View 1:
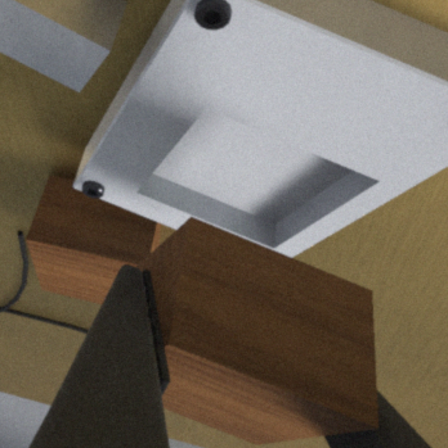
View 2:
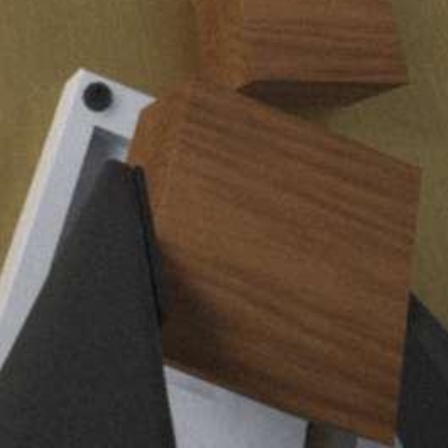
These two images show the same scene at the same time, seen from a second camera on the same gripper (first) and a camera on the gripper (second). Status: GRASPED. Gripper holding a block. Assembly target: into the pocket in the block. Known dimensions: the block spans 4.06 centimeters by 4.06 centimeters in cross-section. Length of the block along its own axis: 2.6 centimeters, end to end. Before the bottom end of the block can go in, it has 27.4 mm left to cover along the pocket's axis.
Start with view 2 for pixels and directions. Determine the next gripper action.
It's lined up and straight, so slide it straight in.
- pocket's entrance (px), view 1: (244, 187)
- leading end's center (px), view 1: (232, 283)
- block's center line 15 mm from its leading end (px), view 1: (225, 347)
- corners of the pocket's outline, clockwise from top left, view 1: (205, 108), (380, 181), (274, 248), (136, 192)
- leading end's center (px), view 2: (213, 254)
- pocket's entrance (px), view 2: (158, 258)
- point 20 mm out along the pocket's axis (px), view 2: (195, 254)
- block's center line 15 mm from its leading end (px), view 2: (251, 250)
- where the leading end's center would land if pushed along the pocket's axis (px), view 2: (159, 259)
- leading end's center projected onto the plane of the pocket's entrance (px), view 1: (243, 187)
